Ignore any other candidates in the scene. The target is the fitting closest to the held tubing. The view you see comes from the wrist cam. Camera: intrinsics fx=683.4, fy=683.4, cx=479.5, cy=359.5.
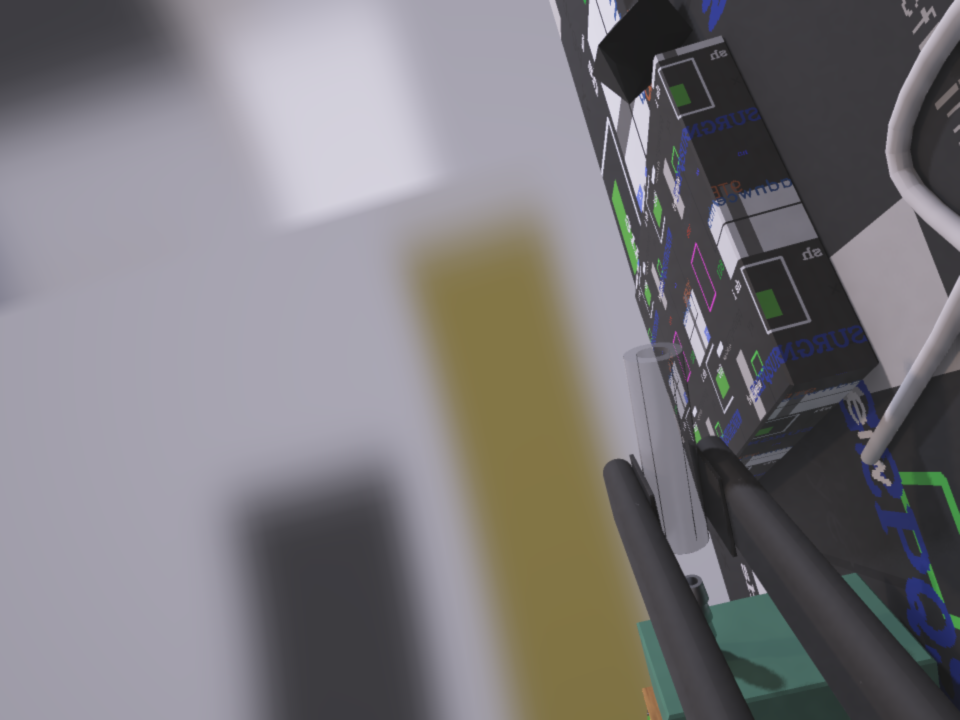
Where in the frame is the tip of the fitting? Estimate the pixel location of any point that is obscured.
(691,581)
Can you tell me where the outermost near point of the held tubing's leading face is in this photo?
(684,554)
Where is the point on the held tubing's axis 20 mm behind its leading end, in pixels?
(668,453)
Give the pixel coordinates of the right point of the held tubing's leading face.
(709,536)
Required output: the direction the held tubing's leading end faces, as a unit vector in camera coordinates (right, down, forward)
[0.22, 0.93, 0.28]
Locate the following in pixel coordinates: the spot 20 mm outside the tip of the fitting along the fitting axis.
(673,500)
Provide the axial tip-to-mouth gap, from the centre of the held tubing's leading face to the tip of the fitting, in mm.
11.5
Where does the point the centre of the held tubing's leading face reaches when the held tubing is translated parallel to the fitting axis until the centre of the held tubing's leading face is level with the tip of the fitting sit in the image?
(691,584)
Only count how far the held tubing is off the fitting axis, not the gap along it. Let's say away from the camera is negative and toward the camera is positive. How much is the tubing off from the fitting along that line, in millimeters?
+1.3 mm
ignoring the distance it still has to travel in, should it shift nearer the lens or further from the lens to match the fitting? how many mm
further from the lens, 1.3 mm
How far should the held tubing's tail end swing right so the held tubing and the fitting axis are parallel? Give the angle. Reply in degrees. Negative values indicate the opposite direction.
-3
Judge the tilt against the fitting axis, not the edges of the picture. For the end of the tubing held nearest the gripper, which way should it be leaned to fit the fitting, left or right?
left
